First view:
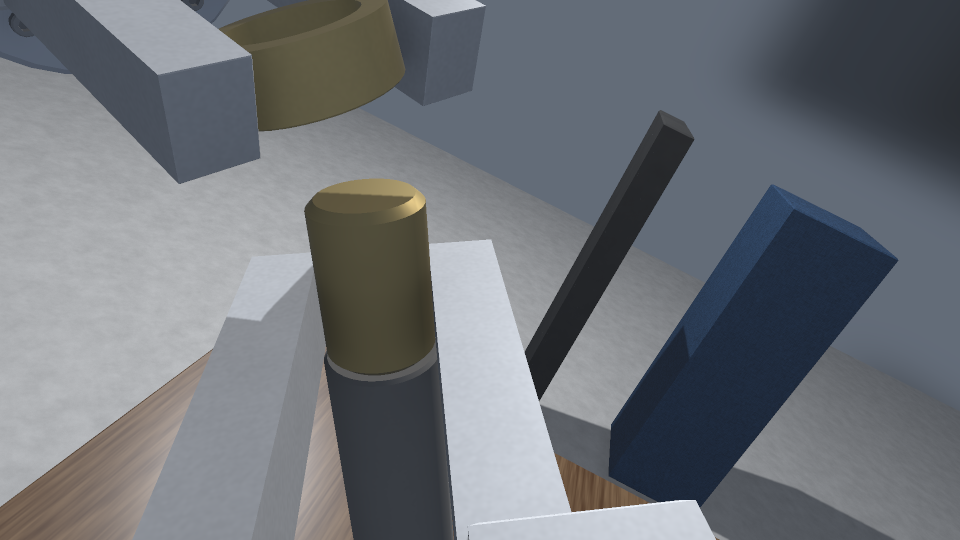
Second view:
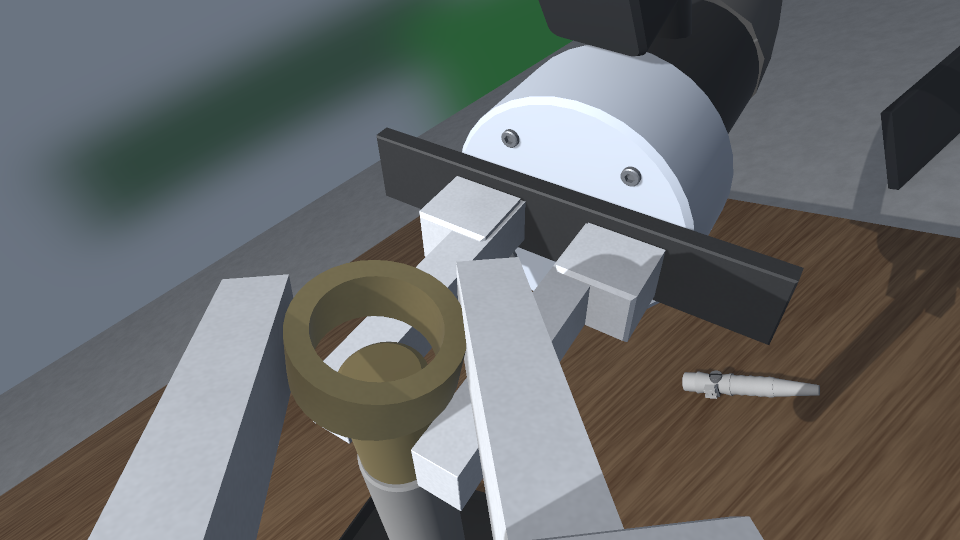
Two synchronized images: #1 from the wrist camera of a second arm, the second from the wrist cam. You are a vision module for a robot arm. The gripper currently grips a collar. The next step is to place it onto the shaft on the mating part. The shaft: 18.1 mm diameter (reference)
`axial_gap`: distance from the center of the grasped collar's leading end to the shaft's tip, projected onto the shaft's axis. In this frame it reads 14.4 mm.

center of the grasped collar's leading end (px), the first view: [314, 92]
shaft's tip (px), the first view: [364, 194]
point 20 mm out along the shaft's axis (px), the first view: [348, 54]
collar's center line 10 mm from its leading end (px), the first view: [290, 22]
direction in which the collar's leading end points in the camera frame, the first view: [0.19, 0.81, 0.56]
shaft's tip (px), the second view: [380, 376]
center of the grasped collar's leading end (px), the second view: [375, 364]
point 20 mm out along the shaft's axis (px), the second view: [360, 307]
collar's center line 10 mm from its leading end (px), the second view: [378, 325]
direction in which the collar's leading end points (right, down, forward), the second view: [-0.16, 0.68, 0.71]
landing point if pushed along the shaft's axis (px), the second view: [389, 411]
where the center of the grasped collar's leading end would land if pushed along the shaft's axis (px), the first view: [328, 186]

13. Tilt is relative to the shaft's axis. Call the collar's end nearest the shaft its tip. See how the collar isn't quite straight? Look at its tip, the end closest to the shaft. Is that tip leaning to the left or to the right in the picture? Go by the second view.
Left

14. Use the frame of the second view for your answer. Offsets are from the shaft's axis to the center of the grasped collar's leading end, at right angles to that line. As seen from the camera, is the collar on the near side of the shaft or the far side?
near

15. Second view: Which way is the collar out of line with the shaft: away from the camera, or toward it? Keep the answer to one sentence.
It is out of line toward the camera.
